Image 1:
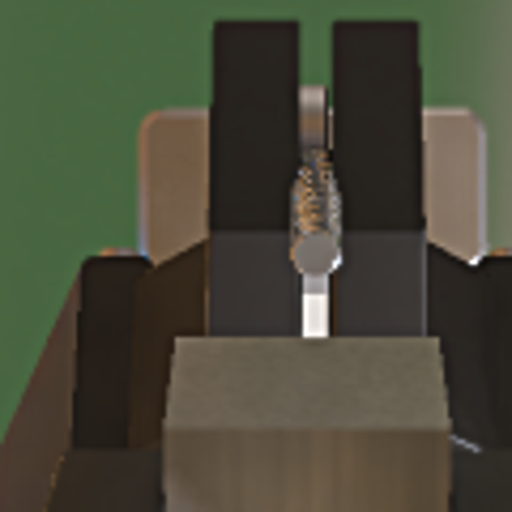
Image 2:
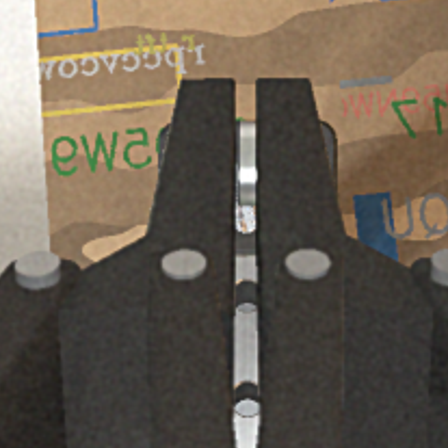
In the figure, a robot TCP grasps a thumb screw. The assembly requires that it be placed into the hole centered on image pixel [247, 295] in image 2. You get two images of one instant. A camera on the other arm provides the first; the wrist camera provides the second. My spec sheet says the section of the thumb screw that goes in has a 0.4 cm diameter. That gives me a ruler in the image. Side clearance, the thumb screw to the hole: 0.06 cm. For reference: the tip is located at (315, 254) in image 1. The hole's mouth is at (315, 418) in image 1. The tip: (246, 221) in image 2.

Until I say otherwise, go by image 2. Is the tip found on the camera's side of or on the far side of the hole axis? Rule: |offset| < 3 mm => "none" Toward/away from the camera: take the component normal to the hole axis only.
Far side
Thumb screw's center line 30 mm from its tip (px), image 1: (314, 139)
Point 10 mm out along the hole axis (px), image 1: (314, 366)
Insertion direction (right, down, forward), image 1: [0.00, 0.34, -0.94]
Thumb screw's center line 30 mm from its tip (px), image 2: (246, 153)
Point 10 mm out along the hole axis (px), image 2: (247, 278)
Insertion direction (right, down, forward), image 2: [-0.01, 0.50, 0.86]
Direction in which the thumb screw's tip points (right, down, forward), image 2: [-0.01, 0.50, 0.86]
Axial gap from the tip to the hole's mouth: 13.7 mm
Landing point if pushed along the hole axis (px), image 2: (246, 246)
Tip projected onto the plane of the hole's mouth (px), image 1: (316, 319)
